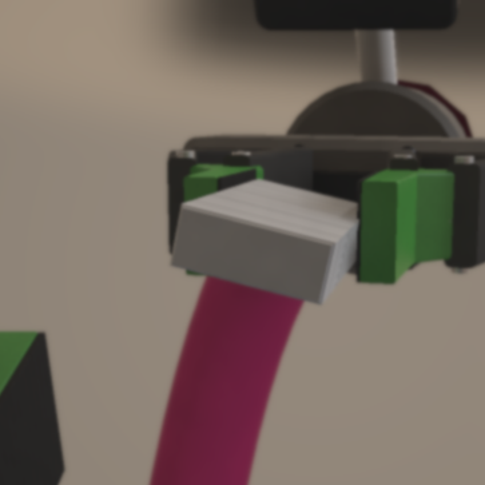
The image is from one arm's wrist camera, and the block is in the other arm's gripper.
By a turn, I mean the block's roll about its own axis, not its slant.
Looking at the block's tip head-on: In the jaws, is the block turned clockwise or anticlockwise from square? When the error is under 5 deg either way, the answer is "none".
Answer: Clockwise
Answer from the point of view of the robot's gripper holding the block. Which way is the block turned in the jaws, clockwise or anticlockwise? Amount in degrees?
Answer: 12 deg anticlockwise
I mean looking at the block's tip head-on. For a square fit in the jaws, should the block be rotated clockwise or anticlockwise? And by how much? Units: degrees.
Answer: 12 deg anticlockwise
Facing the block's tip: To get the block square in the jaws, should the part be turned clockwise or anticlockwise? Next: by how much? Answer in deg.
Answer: 12 deg anticlockwise
